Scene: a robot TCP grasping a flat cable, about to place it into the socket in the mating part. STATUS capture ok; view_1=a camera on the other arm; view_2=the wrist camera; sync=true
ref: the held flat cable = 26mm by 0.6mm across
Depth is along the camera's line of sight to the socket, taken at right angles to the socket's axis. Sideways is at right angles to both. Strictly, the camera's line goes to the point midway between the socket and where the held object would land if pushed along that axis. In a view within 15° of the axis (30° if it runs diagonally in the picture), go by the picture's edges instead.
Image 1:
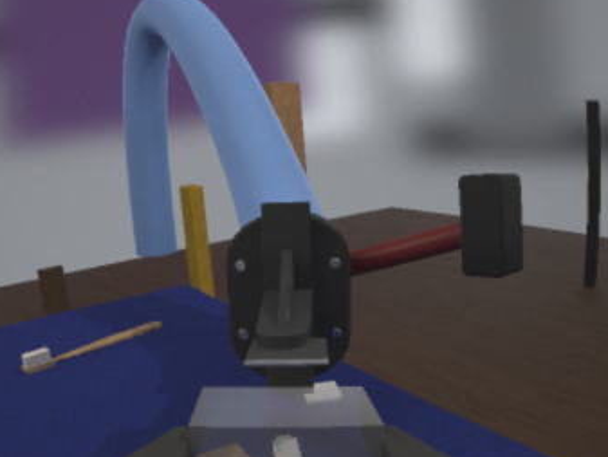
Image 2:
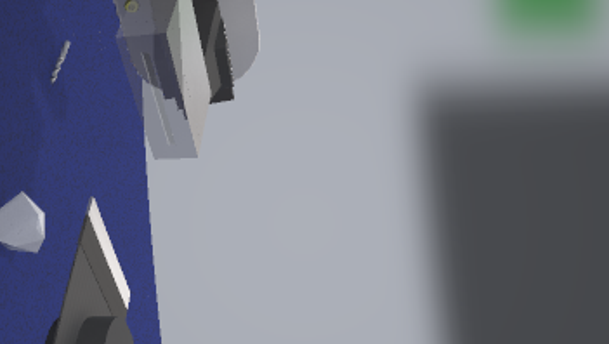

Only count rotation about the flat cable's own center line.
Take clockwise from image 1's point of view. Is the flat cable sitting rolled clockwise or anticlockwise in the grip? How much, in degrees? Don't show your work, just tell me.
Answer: 0°

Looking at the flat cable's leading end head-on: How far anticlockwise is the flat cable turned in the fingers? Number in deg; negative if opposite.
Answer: 0
